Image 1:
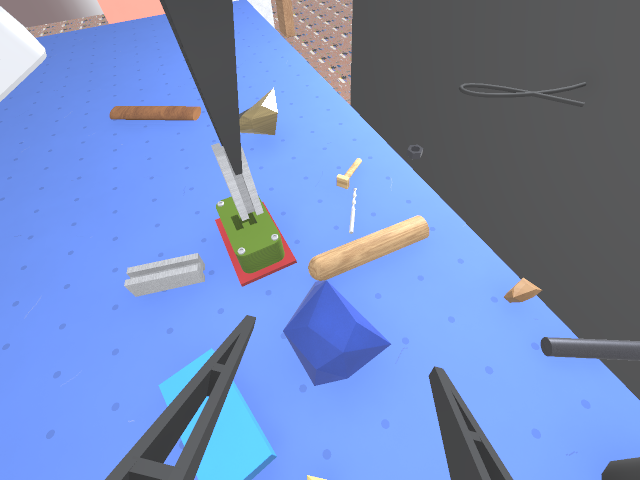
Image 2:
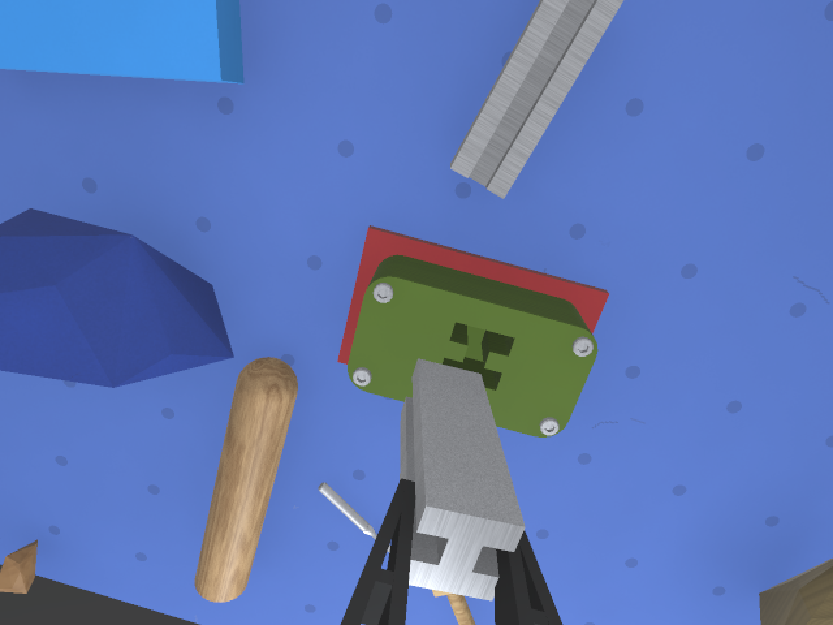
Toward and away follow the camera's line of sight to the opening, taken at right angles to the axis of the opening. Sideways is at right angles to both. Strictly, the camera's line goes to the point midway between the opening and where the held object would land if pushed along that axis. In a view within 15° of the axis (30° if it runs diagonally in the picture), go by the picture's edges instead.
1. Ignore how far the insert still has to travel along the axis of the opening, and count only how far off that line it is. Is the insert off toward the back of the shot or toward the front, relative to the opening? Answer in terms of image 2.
Toward the back
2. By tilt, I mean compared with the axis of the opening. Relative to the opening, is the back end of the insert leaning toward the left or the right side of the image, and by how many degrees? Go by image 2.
Toward the right side, 5 degrees
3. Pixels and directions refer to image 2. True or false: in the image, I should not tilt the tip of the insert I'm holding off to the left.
True
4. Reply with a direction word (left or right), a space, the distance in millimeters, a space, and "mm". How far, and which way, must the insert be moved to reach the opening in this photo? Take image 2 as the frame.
right 11 mm
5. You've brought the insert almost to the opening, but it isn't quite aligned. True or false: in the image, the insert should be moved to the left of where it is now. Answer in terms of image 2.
False
